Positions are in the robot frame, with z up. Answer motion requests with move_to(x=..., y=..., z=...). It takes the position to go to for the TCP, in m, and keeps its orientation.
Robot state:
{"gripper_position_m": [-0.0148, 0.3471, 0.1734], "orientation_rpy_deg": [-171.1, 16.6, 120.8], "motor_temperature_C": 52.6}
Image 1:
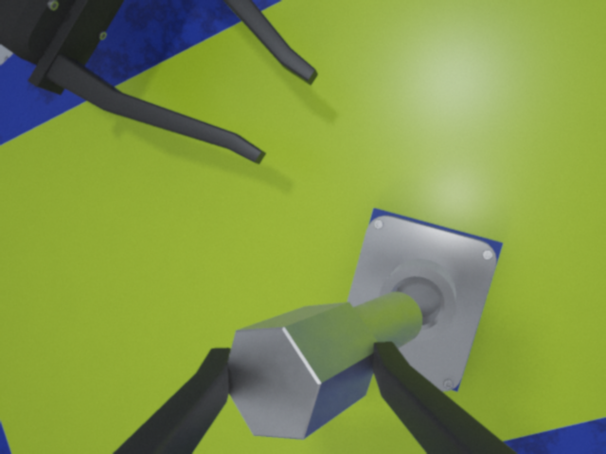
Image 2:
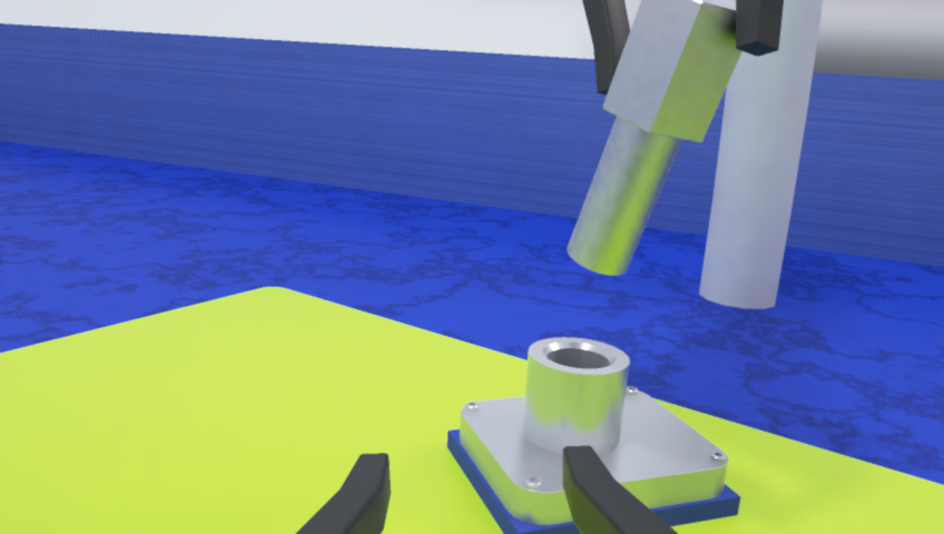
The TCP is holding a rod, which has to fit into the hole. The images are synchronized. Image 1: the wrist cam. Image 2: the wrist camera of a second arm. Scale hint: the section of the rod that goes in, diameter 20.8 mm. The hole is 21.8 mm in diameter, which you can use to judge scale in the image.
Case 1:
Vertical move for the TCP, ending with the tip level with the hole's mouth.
move_to(x=-0.0148, y=0.3471, z=0.1374)
